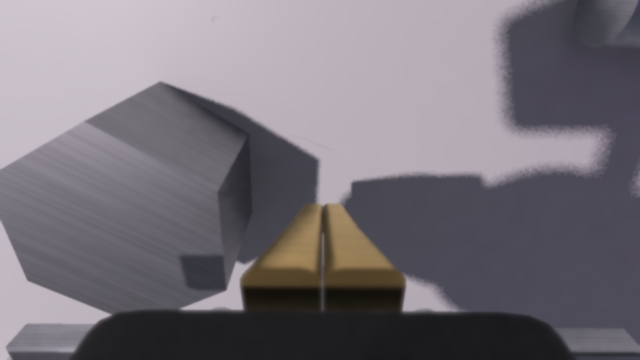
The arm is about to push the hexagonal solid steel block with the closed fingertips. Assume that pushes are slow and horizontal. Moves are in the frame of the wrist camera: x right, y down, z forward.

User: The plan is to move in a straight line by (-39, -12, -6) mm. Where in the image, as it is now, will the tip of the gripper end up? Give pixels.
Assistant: (191, 179)

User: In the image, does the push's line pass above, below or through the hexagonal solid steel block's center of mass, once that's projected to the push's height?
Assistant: Above it

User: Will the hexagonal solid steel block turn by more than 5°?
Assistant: Yes.
